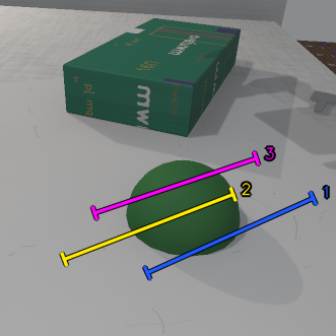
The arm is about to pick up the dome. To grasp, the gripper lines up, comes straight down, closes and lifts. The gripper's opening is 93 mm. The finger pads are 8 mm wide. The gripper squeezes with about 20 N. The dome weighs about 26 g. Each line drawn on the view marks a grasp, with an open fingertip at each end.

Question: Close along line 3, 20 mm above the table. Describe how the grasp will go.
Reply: It slips out of the fingers as they lift.
